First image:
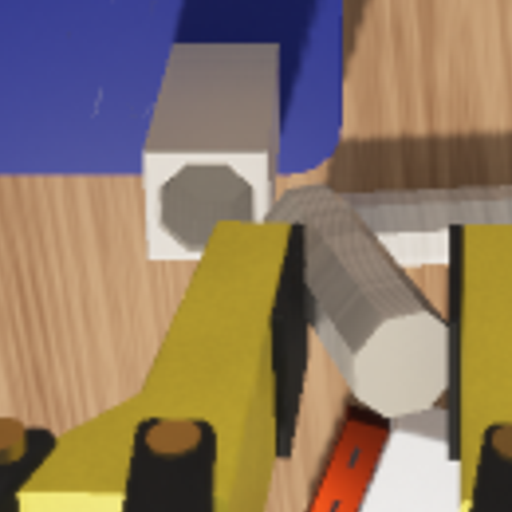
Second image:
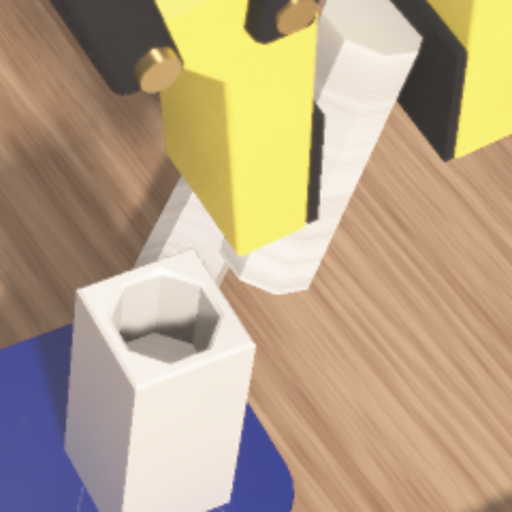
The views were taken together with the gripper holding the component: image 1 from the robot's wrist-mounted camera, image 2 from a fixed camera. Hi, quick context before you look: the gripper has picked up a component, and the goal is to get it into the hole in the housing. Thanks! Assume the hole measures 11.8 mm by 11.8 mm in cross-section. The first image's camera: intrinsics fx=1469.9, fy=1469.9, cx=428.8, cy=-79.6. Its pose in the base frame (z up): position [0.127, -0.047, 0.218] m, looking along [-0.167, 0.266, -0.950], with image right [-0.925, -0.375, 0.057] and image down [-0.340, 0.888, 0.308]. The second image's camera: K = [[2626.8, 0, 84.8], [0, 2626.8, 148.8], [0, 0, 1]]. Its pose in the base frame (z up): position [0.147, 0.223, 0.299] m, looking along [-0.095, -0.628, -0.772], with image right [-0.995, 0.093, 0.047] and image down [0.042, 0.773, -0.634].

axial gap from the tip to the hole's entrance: 5 mm
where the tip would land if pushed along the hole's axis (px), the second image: (263, 282)

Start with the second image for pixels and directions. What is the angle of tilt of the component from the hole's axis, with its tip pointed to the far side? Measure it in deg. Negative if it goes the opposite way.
-15

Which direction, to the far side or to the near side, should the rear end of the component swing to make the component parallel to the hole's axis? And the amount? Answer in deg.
near side, 15 deg
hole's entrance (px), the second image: (165, 315)
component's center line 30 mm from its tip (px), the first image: (388, 340)
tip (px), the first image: (306, 227)
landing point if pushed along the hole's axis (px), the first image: (307, 209)
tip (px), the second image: (266, 259)

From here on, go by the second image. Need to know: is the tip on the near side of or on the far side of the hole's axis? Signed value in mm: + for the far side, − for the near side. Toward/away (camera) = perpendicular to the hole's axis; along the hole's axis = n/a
7
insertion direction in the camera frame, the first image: [-0.06, -0.31, 0.95]

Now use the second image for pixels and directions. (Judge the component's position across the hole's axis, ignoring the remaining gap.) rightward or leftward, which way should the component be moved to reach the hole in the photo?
leftward

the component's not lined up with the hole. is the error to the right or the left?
to the right
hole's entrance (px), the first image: (207, 206)
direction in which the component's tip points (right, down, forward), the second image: [-0.29, 0.76, 0.59]
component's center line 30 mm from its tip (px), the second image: (356, 60)
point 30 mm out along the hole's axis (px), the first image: (183, 343)
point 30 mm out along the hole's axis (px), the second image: (185, 153)
